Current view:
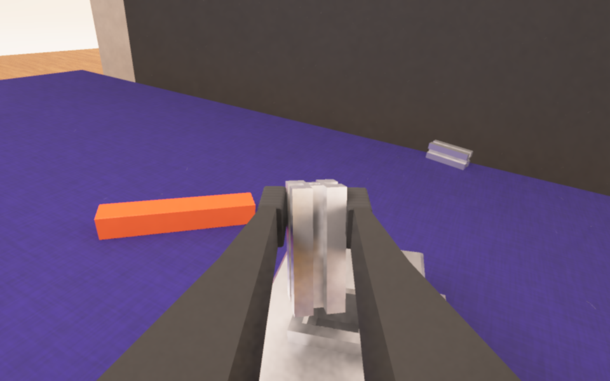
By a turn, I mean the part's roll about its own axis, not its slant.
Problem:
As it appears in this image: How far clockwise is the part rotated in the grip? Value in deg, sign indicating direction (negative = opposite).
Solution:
-12
